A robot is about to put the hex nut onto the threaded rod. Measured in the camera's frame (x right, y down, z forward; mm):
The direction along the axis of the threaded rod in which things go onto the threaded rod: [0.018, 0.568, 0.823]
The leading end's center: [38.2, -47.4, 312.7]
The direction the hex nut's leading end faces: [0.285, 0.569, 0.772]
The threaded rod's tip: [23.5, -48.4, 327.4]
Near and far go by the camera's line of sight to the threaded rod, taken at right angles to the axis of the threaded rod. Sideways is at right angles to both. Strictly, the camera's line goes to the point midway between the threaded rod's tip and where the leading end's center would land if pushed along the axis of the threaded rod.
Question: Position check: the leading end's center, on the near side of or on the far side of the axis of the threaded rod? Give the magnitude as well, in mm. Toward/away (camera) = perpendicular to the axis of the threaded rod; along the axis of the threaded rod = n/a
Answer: 7.3 mm to the near side

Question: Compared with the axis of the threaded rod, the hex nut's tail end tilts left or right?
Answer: Left

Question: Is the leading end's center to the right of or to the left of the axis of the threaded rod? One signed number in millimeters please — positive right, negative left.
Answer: 15.9
